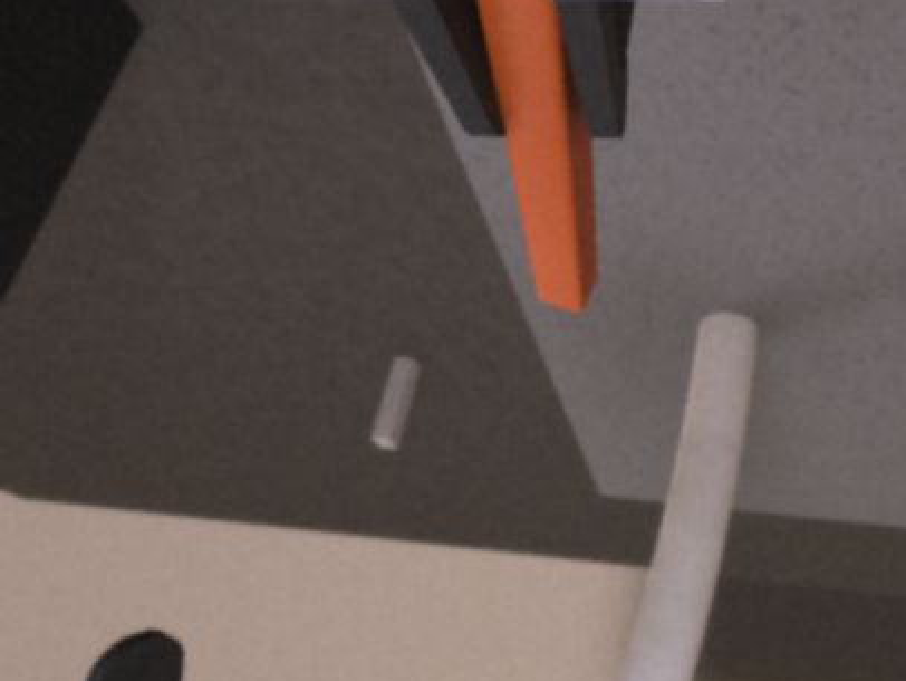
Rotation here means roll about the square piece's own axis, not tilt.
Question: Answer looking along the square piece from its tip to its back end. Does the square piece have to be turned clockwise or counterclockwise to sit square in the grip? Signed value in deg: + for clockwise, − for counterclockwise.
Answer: 18

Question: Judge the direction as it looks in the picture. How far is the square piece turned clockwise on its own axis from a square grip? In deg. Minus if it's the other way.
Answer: 18

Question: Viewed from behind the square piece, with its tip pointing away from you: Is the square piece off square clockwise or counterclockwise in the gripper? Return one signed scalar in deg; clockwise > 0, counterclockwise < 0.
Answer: 18

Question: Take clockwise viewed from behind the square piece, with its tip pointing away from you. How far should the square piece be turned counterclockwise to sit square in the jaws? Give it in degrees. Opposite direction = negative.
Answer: 18
